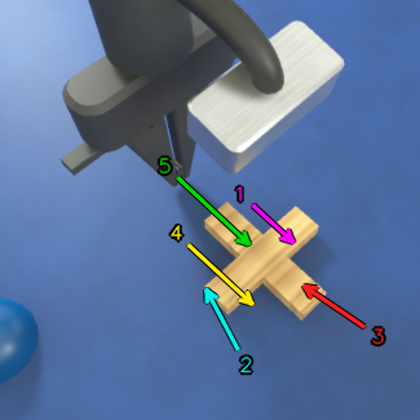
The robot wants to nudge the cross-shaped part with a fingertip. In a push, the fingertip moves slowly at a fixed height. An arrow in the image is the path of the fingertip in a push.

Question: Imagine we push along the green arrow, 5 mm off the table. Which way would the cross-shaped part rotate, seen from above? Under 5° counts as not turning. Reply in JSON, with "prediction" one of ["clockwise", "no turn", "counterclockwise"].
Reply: {"prediction": "no turn"}
